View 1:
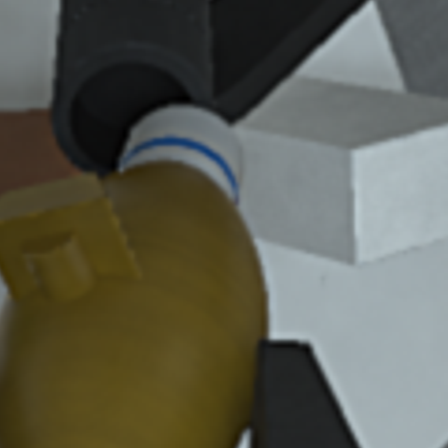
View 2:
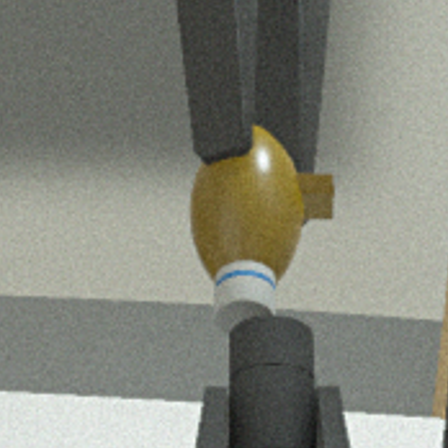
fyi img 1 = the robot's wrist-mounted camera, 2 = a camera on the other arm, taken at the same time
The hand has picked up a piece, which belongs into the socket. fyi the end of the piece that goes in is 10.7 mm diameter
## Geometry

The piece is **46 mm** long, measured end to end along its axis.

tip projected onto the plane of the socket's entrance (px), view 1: [186, 148]
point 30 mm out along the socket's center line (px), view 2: [268, 193]
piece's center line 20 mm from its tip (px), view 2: [246, 235]
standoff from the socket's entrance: 1 mm
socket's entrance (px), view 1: [132, 119]
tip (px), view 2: [244, 319]
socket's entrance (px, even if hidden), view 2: [271, 333]
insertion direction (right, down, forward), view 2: [-0.01, 0.94, -0.34]
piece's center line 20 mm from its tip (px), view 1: [146, 293]
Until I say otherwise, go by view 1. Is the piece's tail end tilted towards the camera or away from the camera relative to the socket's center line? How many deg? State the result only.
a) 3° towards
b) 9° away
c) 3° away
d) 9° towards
c
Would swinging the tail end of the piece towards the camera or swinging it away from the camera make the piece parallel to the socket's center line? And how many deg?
3° towards
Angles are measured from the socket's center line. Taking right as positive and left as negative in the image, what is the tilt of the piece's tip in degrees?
10°
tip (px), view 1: [186, 155]
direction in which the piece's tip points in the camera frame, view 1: [0.19, -0.71, 0.68]
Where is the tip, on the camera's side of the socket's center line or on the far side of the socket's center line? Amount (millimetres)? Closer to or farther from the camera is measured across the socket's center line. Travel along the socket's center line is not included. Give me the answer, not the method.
3 mm to the far side
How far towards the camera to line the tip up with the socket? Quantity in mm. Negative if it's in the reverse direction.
3
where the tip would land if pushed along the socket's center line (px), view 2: [244, 324]
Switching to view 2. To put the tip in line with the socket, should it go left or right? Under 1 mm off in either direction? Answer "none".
right
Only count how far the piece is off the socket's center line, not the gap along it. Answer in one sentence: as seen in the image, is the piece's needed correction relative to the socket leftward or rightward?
Its needed correction is rightward.
